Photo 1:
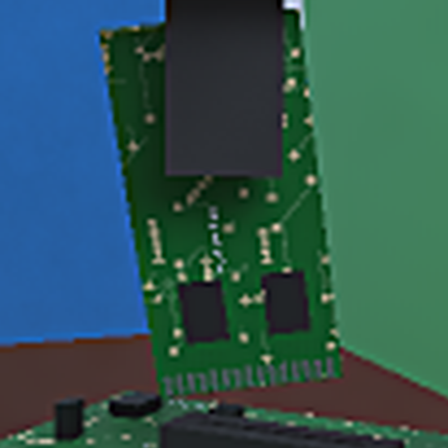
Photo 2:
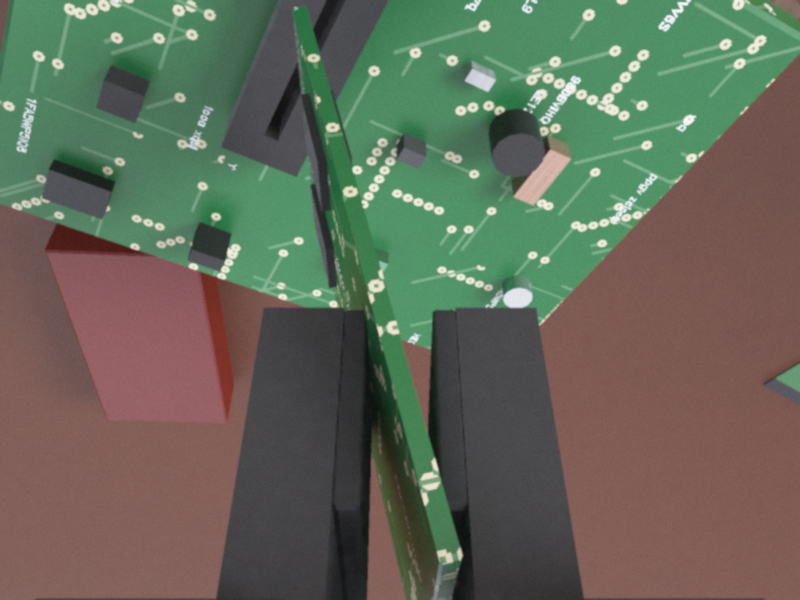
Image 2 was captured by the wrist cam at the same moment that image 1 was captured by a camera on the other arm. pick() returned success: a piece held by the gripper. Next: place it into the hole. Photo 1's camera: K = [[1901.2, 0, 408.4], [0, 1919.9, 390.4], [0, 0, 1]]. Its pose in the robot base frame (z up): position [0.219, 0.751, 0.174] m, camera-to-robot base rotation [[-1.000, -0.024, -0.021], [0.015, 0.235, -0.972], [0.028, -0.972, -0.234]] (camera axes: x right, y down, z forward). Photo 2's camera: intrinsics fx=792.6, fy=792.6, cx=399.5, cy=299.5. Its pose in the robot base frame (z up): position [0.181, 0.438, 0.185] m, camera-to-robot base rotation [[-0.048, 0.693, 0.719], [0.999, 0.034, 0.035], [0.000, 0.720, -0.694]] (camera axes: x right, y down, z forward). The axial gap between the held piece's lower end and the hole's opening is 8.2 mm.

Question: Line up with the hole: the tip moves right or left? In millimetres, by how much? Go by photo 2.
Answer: Left, 0.7 mm
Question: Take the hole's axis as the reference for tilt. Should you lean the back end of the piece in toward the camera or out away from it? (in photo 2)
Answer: toward
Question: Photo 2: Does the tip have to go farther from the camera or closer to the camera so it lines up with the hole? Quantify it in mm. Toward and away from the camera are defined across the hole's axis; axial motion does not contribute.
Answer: Closer, 5.1 mm
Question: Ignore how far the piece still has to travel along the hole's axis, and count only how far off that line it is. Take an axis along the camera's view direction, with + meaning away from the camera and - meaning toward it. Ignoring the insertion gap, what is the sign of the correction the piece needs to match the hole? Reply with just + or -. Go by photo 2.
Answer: -
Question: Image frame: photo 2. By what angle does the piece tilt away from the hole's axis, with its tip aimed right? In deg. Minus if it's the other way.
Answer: -15
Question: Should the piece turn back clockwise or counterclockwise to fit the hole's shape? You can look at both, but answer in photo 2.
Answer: clockwise
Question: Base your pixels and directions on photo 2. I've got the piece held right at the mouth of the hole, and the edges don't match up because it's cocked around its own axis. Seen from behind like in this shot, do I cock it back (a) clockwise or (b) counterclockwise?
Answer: a
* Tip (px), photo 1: [251, 385]
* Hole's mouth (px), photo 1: [280, 432]
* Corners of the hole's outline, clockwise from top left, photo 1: [196, 422], [203, 419], [367, 443], [362, 446]
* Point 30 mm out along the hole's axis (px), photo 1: [282, 261]
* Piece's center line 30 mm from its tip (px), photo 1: [228, 224]
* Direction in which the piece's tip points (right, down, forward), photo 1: [0.09, 0.88, 0.46]
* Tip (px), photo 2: [309, 114]
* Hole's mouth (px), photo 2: [314, 46]
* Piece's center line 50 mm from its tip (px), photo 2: [398, 463]
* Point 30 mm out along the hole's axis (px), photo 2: [292, 188]
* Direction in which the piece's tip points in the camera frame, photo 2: [-0.23, -0.79, 0.57]
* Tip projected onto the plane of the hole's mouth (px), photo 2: [314, 81]
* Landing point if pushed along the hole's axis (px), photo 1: [251, 431]
